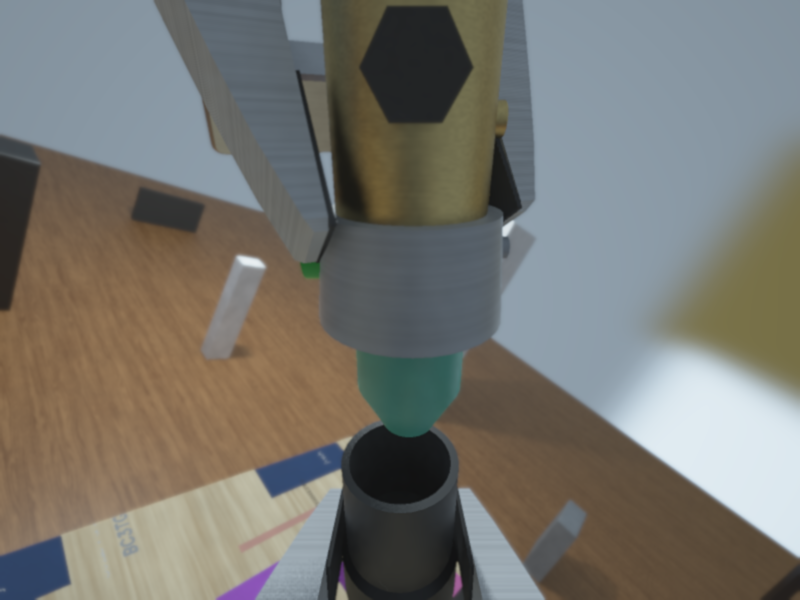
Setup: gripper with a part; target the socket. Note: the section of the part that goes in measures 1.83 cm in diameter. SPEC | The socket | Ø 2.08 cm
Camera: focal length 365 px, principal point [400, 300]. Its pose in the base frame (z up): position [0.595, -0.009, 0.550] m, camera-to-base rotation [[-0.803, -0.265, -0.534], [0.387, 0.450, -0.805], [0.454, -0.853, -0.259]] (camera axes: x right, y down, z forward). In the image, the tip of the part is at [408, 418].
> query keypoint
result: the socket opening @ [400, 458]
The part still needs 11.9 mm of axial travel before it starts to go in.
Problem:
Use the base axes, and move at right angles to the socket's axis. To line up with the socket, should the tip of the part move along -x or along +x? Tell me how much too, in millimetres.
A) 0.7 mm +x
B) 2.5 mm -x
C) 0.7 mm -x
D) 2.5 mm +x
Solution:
A
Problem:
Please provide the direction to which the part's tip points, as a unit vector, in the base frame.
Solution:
[-0.46, 0.09, -0.88]
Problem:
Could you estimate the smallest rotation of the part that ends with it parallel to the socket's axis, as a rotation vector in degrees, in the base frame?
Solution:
[0, 0, 0]
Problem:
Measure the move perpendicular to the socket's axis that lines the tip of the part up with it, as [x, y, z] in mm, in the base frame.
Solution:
[0.7, -2.0, -0.6]
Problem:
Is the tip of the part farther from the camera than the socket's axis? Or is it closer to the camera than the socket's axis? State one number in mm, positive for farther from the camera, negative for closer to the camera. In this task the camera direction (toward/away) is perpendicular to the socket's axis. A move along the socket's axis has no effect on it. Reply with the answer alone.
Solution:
-1.5
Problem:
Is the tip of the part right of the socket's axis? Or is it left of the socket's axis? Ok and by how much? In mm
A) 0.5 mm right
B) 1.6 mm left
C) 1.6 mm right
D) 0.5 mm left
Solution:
C
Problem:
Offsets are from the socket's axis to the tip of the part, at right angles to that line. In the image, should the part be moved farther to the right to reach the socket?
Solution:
No
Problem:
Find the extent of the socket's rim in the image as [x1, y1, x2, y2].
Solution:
[349, 422, 450, 504]
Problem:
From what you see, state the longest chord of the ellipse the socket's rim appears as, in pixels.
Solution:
102 px
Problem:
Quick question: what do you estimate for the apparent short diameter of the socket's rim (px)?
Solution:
82 px
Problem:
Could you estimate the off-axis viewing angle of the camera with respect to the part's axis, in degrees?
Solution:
48.3°
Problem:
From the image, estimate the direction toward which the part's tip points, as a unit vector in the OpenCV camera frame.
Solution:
[0.00, 0.92, 0.40]
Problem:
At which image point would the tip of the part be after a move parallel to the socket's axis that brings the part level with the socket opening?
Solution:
[407, 464]
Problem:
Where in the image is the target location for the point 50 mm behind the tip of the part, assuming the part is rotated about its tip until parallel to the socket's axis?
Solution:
[411, 124]
